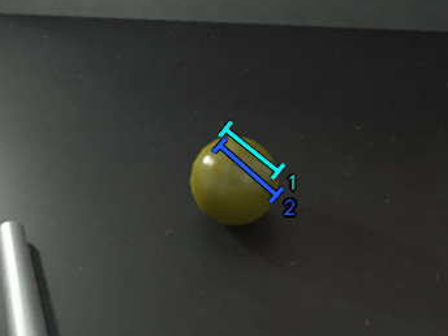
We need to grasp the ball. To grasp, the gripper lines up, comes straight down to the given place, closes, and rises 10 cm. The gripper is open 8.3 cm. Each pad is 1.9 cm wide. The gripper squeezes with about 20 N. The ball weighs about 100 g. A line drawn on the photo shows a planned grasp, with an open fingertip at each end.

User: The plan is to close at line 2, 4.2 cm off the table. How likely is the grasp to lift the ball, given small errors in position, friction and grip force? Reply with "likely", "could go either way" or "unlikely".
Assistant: likely
